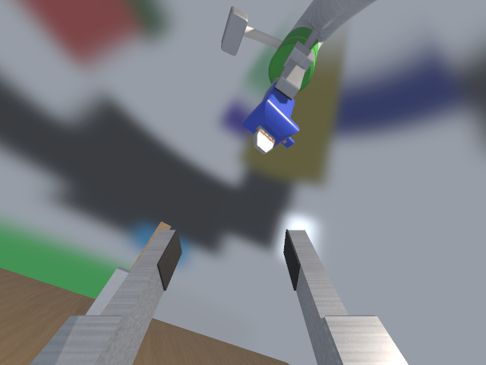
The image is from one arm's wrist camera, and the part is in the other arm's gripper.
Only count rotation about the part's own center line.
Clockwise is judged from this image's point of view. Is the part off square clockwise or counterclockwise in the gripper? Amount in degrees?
12° clockwise

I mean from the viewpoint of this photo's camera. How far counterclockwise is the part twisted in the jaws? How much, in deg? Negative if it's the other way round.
-12
